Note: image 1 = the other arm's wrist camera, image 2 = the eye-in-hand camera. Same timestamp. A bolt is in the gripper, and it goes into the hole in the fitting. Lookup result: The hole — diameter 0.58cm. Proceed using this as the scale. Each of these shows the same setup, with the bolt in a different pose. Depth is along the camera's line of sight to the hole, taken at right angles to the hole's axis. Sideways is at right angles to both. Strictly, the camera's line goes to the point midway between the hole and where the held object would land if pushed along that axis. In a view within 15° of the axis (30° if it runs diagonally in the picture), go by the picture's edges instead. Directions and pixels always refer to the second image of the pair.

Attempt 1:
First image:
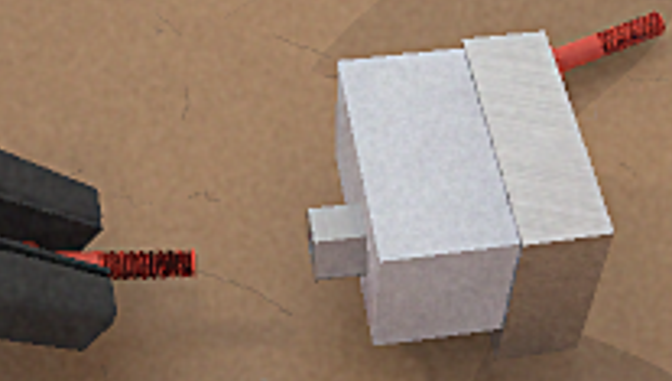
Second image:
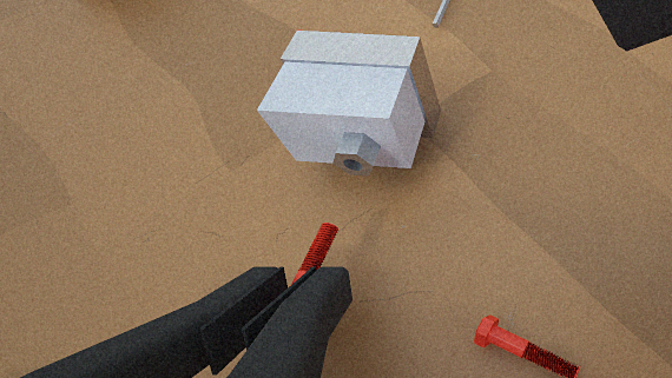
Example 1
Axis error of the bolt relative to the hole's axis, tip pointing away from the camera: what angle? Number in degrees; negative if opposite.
-3
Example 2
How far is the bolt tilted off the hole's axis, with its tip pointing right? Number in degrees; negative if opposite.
+4
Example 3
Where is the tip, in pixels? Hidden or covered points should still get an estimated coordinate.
[330, 226]
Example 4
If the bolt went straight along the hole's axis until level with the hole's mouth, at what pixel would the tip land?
[350, 175]
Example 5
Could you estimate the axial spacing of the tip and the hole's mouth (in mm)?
18.5 mm

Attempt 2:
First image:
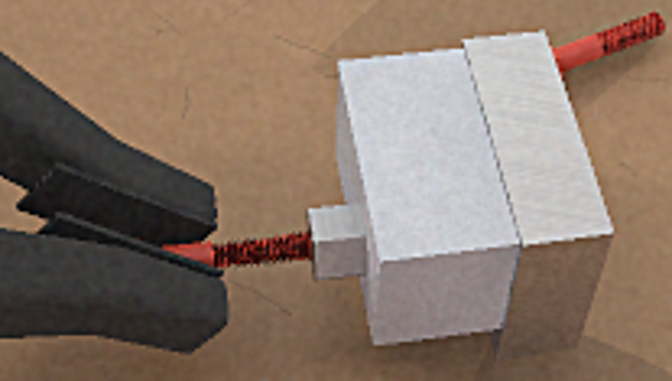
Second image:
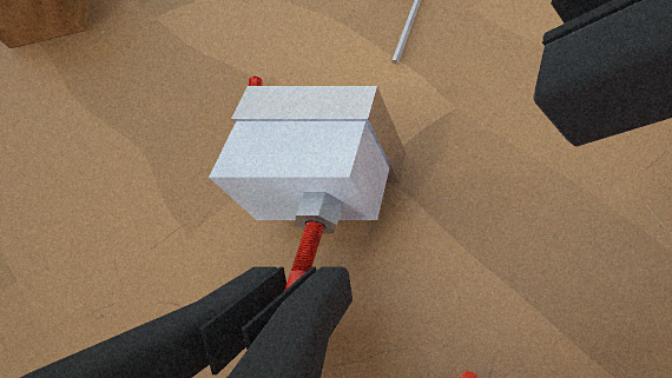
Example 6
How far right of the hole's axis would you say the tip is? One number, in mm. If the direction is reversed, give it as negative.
0.0
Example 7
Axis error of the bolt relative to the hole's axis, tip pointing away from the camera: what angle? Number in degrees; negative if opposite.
0
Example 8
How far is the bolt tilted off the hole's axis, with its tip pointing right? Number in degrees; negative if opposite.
0
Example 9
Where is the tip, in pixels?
[315, 225]
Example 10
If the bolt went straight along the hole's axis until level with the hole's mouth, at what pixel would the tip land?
[315, 225]
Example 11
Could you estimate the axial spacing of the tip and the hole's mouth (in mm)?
0.1 mm
